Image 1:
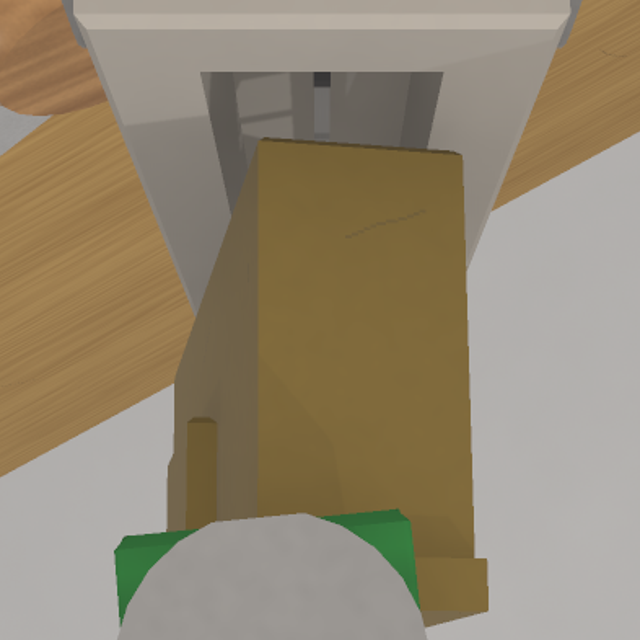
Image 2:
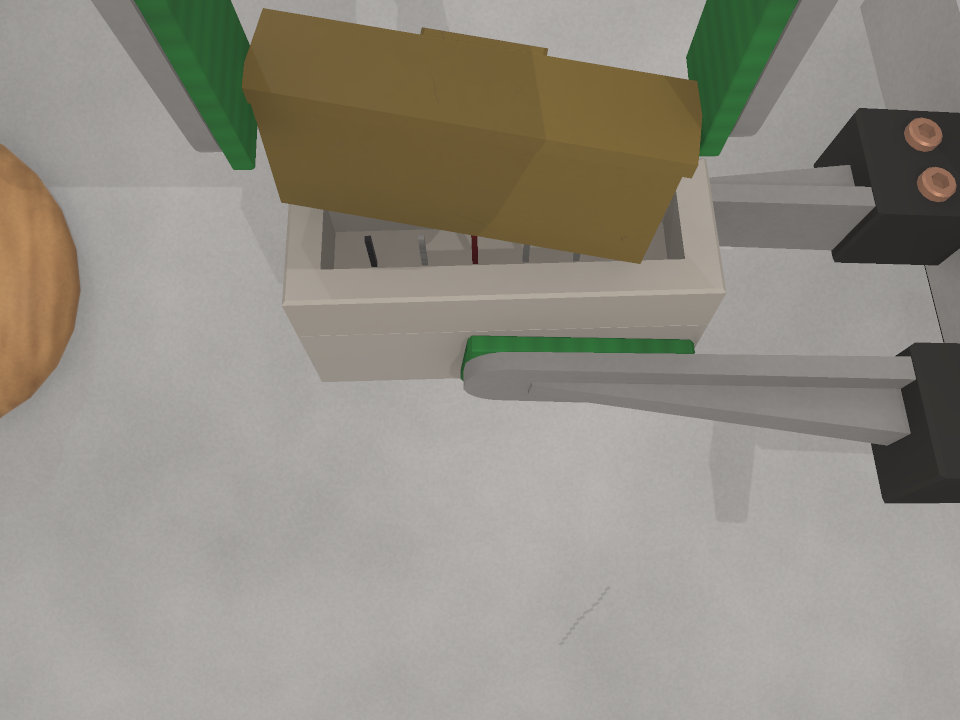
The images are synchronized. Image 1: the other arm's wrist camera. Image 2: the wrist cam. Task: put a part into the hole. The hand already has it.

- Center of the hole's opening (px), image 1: (321, 225)
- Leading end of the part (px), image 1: (284, 287)
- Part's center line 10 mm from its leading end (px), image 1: (284, 469)
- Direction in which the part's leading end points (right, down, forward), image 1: [-0.01, -0.98, 0.21]
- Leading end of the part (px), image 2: (466, 201)
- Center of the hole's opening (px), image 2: (501, 227)
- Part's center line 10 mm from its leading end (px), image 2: (470, 146)
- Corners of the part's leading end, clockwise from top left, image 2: (300, 139), (646, 198), (639, 265), (281, 204)
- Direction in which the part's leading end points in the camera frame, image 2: [-0.05, 0.37, 0.93]
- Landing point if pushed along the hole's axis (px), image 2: (467, 212)
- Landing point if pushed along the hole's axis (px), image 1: (284, 245)
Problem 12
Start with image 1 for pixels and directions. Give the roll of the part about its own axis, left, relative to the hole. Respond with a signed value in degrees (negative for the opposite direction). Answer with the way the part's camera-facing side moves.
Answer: -11
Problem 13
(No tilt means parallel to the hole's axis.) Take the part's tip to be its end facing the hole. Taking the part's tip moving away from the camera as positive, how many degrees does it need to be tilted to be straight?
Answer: -4°
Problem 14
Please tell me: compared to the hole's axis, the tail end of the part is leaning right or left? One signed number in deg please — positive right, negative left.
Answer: 0
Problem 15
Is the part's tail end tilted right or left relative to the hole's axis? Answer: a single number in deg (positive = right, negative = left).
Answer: 0
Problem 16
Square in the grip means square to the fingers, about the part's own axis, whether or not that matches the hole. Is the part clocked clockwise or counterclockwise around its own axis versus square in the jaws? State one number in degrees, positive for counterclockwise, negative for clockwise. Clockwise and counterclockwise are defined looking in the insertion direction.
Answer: -11
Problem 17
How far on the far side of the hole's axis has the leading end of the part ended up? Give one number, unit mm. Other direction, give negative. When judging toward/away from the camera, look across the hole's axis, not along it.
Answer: 4
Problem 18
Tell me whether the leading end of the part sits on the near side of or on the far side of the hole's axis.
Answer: Far side
